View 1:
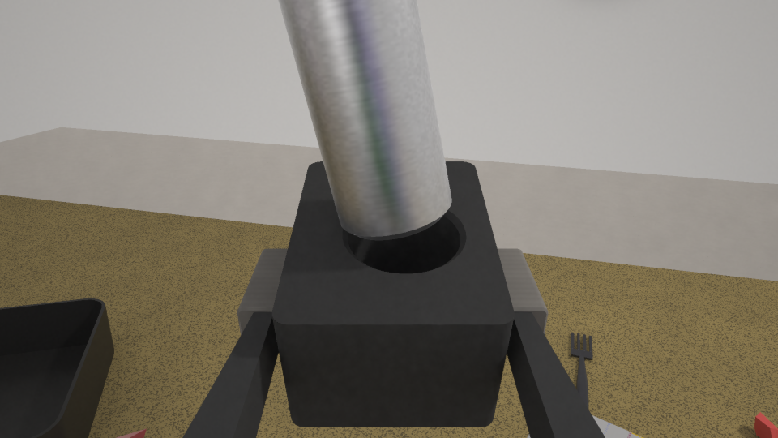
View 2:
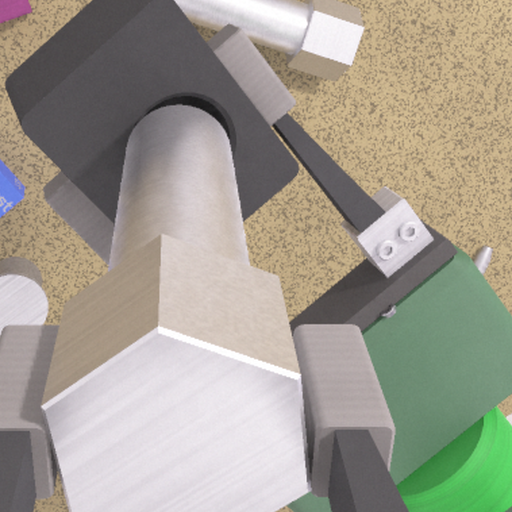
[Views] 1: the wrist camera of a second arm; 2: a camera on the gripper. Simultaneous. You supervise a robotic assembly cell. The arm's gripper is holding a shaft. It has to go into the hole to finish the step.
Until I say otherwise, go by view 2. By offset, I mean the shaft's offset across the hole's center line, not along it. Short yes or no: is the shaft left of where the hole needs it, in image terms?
Yes
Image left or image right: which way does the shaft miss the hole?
Image left
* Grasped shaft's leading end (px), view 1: (397, 217)
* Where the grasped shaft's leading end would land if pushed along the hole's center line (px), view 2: (174, 148)
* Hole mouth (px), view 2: (182, 148)
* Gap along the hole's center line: 0.0033 m
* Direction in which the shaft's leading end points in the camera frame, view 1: [0.21, 0.89, 0.41]
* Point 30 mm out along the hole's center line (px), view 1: (406, 107)
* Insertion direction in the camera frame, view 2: [-0.30, -0.47, 0.83]
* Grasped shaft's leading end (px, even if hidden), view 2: (178, 153)
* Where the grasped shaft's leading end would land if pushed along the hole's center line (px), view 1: (397, 229)
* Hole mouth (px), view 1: (404, 232)
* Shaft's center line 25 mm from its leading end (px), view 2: (178, 193)
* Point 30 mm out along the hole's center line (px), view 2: (222, 195)
